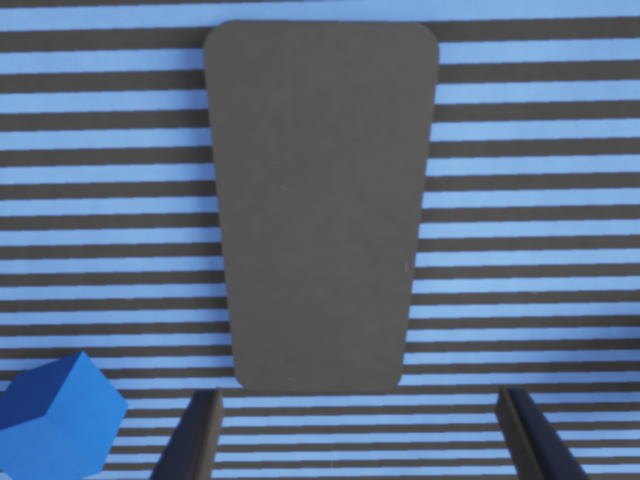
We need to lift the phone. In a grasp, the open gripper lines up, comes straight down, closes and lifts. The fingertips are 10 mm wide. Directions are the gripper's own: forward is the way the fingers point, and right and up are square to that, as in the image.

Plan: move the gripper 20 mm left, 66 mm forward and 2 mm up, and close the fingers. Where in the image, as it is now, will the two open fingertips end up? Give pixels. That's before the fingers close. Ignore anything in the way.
(198, 263) and (394, 263)

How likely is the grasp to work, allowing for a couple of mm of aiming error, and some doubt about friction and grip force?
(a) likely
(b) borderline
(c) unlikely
c
